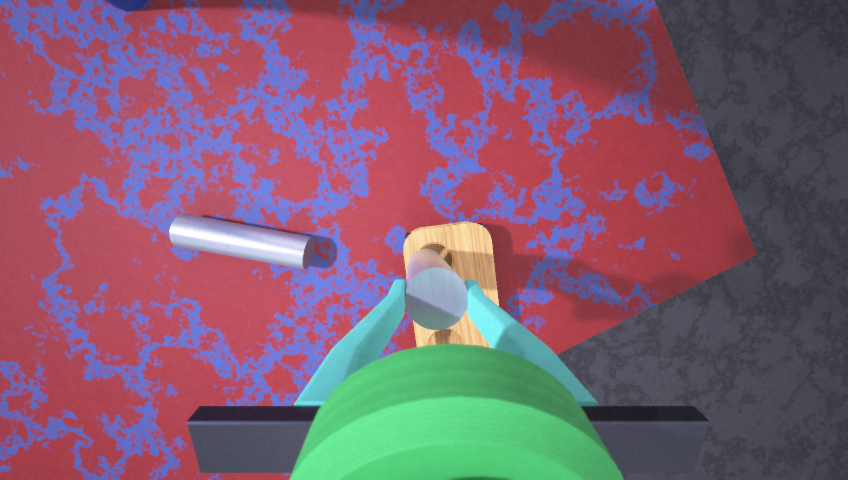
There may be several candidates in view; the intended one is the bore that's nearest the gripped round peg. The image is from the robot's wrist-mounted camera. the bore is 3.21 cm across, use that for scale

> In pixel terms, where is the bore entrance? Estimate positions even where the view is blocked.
(435, 261)

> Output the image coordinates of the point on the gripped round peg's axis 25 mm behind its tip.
(427, 270)

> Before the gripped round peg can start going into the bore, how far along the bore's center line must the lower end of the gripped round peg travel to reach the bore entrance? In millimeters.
Hard to tell when looking along the axis: roughly 8 to 38 mm. A look from the side would help.

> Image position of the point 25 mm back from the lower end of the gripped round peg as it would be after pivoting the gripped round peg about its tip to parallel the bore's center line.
(426, 272)

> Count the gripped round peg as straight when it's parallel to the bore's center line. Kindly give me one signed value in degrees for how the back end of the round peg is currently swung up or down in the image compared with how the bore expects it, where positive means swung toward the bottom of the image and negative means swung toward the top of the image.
-2.7°

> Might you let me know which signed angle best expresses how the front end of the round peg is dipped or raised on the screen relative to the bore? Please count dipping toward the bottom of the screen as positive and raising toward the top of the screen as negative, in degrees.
+2.7°

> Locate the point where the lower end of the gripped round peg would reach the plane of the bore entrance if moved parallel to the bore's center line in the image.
(425, 264)

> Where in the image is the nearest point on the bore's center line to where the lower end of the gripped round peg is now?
(435, 263)

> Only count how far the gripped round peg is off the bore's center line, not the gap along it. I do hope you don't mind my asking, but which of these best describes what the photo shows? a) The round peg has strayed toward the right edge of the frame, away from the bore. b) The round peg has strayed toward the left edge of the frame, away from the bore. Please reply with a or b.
b

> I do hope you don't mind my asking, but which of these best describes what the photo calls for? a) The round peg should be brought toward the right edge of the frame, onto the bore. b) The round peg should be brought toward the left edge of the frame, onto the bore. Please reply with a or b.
a

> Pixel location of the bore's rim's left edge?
(417, 261)

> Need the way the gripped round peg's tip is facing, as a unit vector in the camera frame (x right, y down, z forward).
[-0.04, -0.07, 1.00]

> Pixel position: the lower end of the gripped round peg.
(425, 266)

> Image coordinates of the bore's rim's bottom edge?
(435, 278)

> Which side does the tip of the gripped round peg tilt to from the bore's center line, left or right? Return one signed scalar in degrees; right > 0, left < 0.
-1.2
